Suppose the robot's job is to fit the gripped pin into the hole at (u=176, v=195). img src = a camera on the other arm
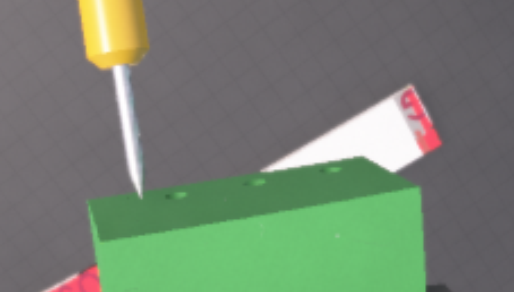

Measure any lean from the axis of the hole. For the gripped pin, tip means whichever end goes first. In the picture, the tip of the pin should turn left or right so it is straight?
left

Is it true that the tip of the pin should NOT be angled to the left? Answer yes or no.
no

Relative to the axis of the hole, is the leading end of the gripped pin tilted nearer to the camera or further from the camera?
nearer

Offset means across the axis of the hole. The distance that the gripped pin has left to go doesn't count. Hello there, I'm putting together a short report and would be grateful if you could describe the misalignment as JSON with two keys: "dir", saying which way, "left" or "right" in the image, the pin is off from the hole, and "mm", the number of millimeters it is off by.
{"dir": "left", "mm": 5.5}

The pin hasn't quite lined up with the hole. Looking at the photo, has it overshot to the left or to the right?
It has overshot to the left.
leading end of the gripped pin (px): [141, 198]
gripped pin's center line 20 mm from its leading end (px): [121, 72]
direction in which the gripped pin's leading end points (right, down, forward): [0.16, 0.99, -0.06]

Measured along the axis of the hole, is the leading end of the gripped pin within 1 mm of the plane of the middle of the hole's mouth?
yes
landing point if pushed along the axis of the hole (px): [141, 199]
